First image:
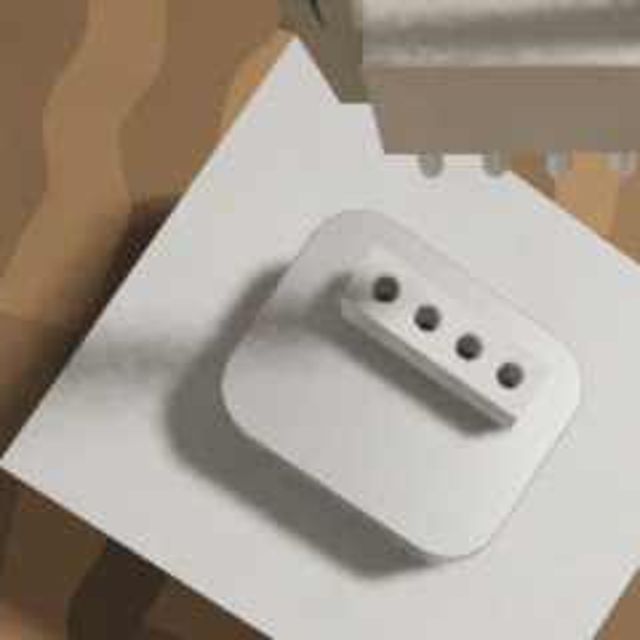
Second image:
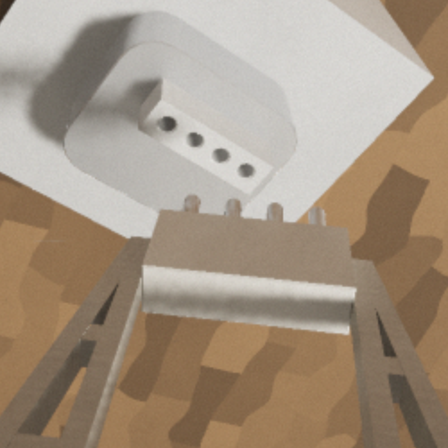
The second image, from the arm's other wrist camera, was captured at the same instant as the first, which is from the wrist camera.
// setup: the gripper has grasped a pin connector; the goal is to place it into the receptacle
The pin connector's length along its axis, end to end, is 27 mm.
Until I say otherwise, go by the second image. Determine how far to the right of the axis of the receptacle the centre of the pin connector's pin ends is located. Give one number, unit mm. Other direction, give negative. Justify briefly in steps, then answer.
Leading end at [254, 207], receptacle at [207, 148]
Gap along the axis ≈ 37.1 mm
Pushed straight in, it lands at [241, 111]
Its miss has a component of 37.5 px to the right
Scale that way ≈ 4.09 px/mm
Offset = 37.5 / 4.09 = 9.2 mm
Final answer: 9.2
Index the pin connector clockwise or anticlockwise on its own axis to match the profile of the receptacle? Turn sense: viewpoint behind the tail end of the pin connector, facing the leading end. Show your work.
Across its leading end, its midline runs from [185, 200] to [323, 214]
Matched to the receptacle, that would run from [198, 168] to [308, 245]
So it's rolled about 33° anticlockwise
Final answer: Clockwise
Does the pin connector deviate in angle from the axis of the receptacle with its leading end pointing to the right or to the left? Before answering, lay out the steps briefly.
Leading end at [254, 207]
20 mm back along its center line: [248, 272]
If it were straight, that would be at [264, 282]
The difference has a component of 15.3 px to the left
At about 6.03 px/mm, that's 15.3 / 6.03 = 2.5 mm
Its tail end leans asin(2.5 / 20) = 7° that way, so its leading end points to the right
Final answer: Right
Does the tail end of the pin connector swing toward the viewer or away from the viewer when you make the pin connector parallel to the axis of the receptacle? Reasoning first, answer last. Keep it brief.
Leading end at [254, 207]
20 mm back along its center line: [248, 272]
If it were straight, that would be at [264, 282]
The difference has a component of 9.8 px toward the viewer
At about 4.56 px/mm, that's 9.8 / 4.56 = 2.1 mm
Its tail end leans asin(2.1 / 20) = 6° that way, so its leading end points away from the viewer
Final answer: Away
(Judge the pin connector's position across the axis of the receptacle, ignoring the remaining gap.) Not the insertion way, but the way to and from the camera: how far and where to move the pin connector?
9.8 mm farther from the camera
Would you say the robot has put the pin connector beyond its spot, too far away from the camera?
No
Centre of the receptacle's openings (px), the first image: [447, 332]
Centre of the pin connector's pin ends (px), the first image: [526, 165]
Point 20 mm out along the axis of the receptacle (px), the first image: [455, 293]
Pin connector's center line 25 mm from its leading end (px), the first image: [526, 34]
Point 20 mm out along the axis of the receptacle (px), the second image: [209, 198]
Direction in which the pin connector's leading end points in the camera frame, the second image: [0.08, -0.35, 0.93]
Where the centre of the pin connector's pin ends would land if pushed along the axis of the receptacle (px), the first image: [495, 266]
